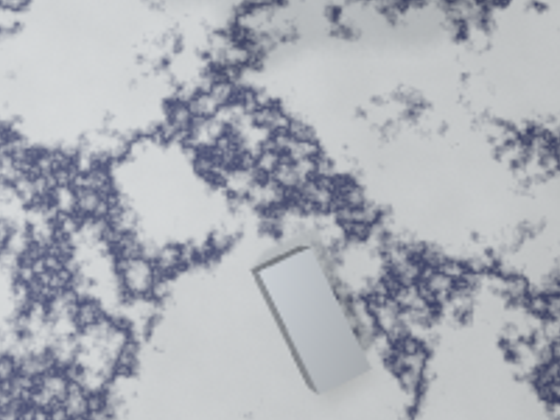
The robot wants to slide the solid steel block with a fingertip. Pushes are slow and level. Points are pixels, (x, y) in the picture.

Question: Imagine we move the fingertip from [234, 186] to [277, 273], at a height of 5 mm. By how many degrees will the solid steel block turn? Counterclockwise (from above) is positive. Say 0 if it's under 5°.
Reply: 0
